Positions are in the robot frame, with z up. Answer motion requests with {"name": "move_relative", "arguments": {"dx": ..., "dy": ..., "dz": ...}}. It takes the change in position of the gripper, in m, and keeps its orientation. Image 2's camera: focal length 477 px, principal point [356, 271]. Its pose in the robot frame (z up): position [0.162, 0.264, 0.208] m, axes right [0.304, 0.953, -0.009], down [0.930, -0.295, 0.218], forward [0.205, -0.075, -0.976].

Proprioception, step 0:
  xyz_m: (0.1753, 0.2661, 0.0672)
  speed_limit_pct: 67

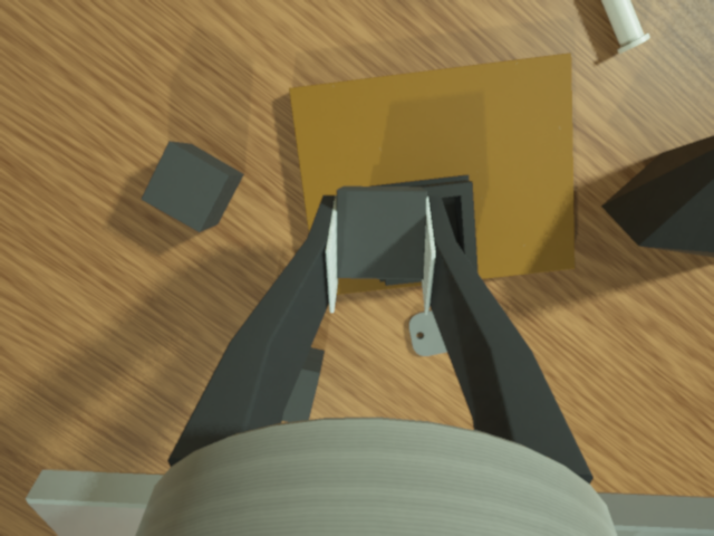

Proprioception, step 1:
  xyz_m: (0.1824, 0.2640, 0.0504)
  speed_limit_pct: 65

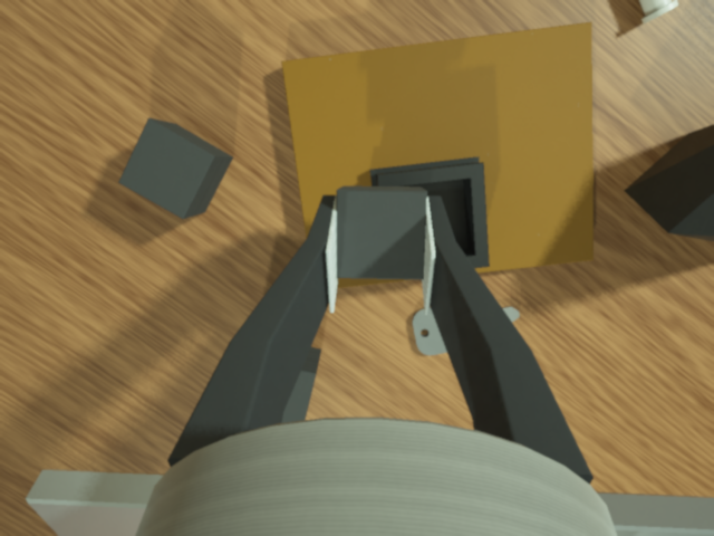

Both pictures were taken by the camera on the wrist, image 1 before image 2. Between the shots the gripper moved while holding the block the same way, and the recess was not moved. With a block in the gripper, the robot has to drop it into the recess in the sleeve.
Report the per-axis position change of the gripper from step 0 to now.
(0.0071, -0.0021, -0.0168)
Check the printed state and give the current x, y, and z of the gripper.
(0.1824, 0.2640, 0.0504)
